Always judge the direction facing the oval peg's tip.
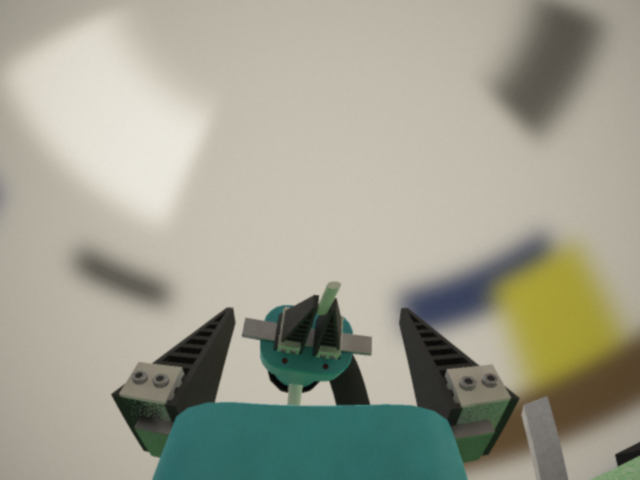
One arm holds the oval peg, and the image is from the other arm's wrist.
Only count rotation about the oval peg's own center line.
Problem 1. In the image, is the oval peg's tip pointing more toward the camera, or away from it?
Toward

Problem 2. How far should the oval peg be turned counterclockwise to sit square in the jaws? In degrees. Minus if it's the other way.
-15

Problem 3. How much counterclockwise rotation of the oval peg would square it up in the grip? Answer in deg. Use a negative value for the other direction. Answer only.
-15
